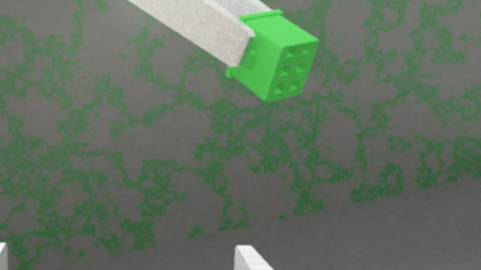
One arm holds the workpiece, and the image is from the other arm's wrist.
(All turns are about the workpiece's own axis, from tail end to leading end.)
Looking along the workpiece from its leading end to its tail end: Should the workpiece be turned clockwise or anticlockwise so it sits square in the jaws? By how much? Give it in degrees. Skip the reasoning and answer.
10 degrees clockwise
